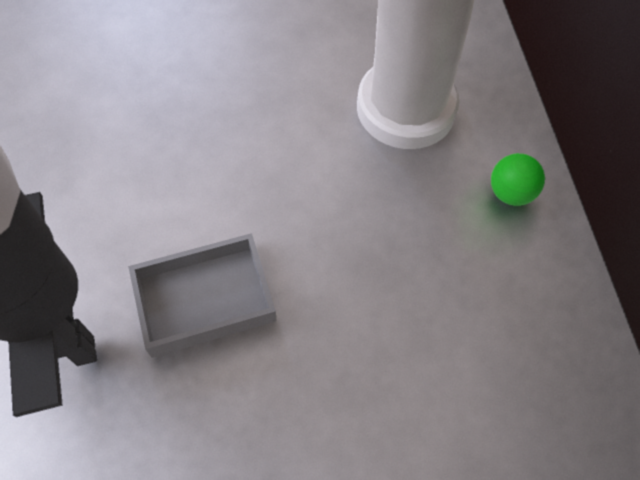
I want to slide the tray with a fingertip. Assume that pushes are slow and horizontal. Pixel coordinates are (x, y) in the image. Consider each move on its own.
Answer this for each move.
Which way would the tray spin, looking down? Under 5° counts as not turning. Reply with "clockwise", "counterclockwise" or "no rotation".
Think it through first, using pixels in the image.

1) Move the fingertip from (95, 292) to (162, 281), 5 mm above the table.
Center of mass: (203, 295)
Looking along the push, its line passes 19 mm left of the center of mass.
Pushing on the left turns it clockwise.
Answer: clockwise

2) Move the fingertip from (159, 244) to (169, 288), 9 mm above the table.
Center of mass: (203, 295)
Looking along the push, its line passes 23 mm right of the center of mass.
Pushing on the right turns it counterclockwise.
Answer: counterclockwise

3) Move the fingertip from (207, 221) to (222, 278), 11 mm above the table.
Center of mass: (203, 295)
Looking along the push, its line passes 17 mm left of the center of mass.
Pushing on the left turns it clockwise.
Answer: clockwise

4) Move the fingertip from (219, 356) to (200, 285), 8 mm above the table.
Center of mass: (203, 295)
The line of the push goes through the center of mass.
That leaves almost no lever to turn it.
Answer: no rotation

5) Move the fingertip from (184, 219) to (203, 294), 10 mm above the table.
Center of mass: (203, 295)
The line of the push goes through the center of mass.
That leaves almost no lever to turn it.
Answer: no rotation

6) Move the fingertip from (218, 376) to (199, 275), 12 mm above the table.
Center of mass: (203, 295)
The line of the push goes through the center of mass.
That leaves almost no lever to turn it.
Answer: no rotation

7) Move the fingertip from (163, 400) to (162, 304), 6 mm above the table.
Center of mass: (203, 295)
Looking along the push, its line passes 31 mm left of the center of mass.
Pushing on the left turns it clockwise.
Answer: clockwise

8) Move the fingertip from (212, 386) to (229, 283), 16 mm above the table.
Center of mass: (203, 295)
Looking along the push, its line passes 19 mm right of the center of mass.
Pushing on the right turns it counterclockwise.
Answer: counterclockwise
